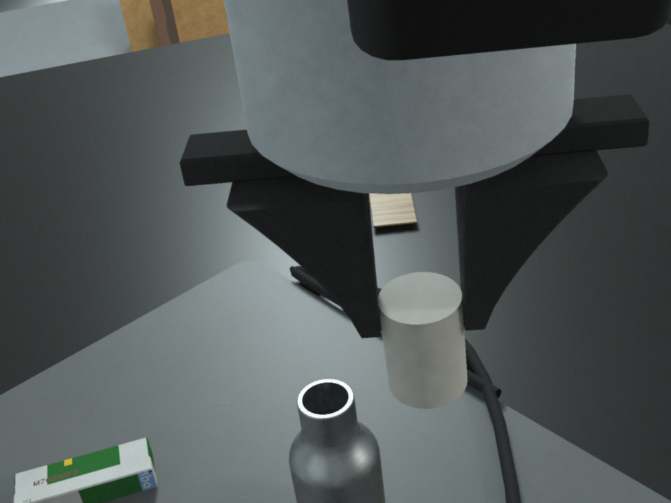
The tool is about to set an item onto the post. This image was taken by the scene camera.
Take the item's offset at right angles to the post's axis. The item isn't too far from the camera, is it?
No, it isn't.

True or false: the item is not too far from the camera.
True

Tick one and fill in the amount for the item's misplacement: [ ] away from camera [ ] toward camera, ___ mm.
Toward camera, 2.0 mm

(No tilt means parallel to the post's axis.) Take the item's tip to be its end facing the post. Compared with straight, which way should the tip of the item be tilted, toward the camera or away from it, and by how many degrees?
Toward the camera, 1.5°

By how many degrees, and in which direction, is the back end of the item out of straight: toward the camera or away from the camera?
1.5°, toward the camera

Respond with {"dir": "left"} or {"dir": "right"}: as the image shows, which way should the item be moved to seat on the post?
{"dir": "left"}

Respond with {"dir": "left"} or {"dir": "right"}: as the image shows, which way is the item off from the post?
{"dir": "right"}
